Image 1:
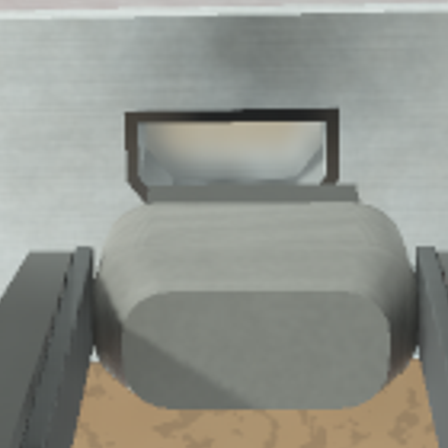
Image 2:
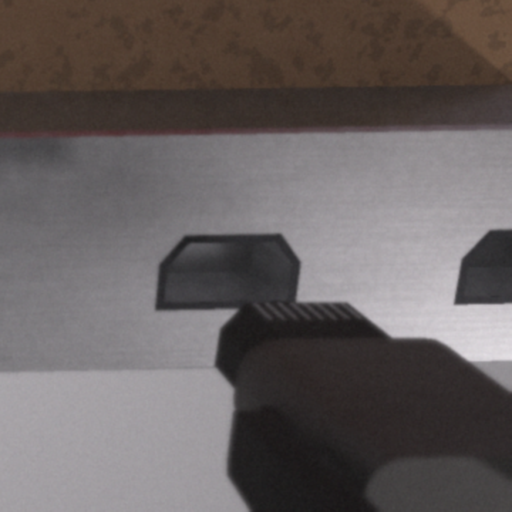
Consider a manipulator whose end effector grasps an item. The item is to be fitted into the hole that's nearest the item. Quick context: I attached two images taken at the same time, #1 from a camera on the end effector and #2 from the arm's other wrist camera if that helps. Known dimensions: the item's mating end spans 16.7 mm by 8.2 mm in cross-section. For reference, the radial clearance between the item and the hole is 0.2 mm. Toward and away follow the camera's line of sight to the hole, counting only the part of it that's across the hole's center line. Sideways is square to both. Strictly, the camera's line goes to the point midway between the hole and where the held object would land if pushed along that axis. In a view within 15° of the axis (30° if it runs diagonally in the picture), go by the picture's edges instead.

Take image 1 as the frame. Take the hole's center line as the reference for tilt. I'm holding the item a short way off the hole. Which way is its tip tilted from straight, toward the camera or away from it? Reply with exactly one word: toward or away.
away
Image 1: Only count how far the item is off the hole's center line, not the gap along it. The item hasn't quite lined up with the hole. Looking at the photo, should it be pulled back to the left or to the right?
It should be pulled back to the left.
